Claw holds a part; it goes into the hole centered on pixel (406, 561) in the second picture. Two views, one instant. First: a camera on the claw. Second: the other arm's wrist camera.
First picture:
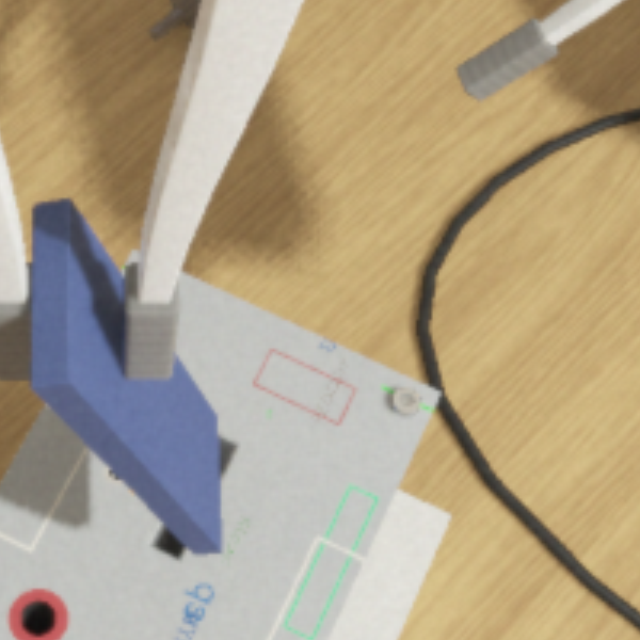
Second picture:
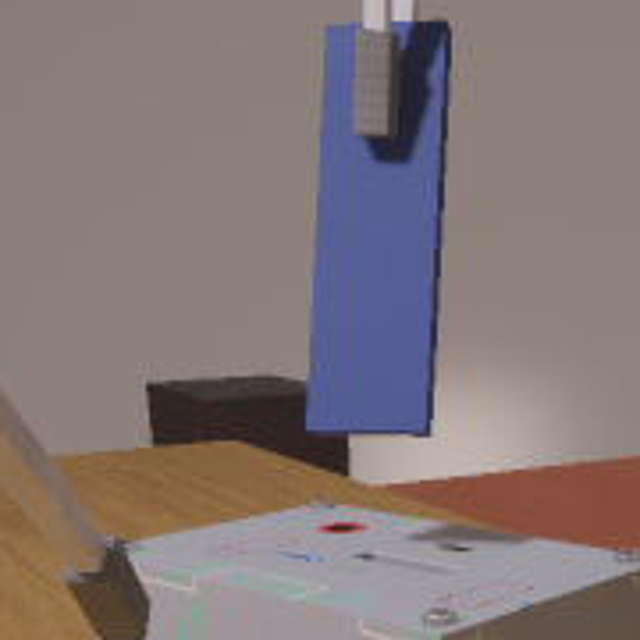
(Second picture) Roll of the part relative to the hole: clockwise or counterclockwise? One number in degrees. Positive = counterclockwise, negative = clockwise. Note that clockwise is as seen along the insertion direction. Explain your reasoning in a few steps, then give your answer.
Across its tip, its midline runs from [309, 432] to [428, 434]
Matched to the hole, that would run from [326, 437] to [413, 429]
So it's rolled about 28° counterclockwise
So: 28

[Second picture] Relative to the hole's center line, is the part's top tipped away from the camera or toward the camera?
away

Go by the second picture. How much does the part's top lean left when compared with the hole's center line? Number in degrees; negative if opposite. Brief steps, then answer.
Tip at [368, 433]
50 mm back along its center line: [381, 180]
If it were straight, that would be at [356, 162]
The difference has a component of 24.4 px right
At about 5.26 px/mm, that's 24.4 / 5.26 = 4.6 mm
Its top leans asin(4.6 / 50) = 5° that way, so its tip points left
So: -5

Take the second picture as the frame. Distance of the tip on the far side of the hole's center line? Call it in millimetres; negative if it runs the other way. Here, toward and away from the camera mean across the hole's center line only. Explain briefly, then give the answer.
The second picture: tip at [368, 433], hole at [406, 561]
The first picture: tip at [206, 484], hole at [194, 493]
Let g be the gap along the axis, d the offset away from the second picture's camera, and s the offset to the right in the second picture
s ≈ -6.3 mm
In the second picture it looks 25.5 mm out along the axis: 0.97 g + 0.23 d = 25.5
In the first picture it looks 1.6 mm across the axis (right is positive): -0.84 d - 0.54 s = 1.6
Solving: g = 25.8 mm, d = 2.1 mm
So: 2.1
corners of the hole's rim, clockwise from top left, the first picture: [209, 430], [237, 443], [178, 559], [150, 544]
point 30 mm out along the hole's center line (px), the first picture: [207, 439]
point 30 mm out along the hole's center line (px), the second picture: [400, 412]
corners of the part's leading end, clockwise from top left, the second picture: [305, 430], [425, 432], [432, 436], [314, 434]
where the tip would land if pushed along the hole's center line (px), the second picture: [374, 560]
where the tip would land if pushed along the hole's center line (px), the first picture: [194, 527]

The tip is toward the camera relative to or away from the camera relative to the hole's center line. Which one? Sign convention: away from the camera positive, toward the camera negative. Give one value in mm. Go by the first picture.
-6.5

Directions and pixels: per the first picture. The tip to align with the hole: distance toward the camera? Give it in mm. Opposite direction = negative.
-6.5

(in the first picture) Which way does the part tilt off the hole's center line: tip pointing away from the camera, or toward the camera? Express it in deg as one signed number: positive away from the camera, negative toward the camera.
5
